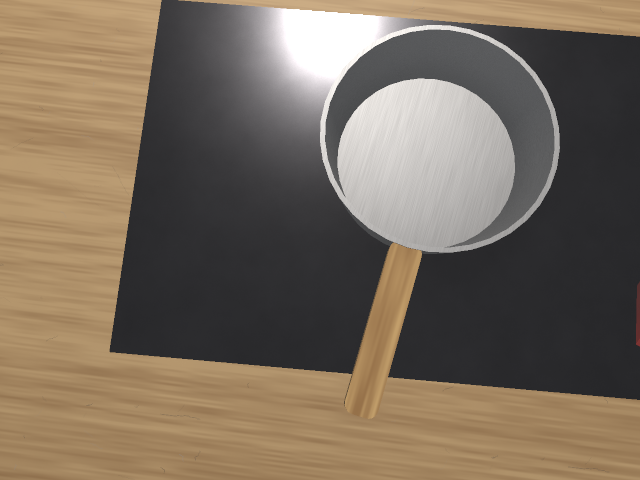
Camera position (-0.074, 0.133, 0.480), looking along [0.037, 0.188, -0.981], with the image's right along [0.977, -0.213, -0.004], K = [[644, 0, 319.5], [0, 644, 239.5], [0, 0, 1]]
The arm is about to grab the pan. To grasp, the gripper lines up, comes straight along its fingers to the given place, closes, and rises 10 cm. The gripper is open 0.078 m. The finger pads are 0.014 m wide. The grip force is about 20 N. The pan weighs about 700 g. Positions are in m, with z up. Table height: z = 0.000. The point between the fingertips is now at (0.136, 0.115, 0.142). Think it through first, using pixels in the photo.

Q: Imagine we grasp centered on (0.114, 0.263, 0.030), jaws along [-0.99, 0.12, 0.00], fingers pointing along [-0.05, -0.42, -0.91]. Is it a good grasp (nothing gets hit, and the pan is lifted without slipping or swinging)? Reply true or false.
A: Open fingertips: (481, 139) and (586, 129)
Their height above the table: 0.030 m
Way in: clear.
The fingers overlap it by 0.039 m from their tips.
Width at the pads: 0.009 m
Once gripped, the pads press on it about 15° from head-on.
Weight: about 700 g
Center of mass: (427, 161)
That's more twist than the pads can resist.
Answer: false
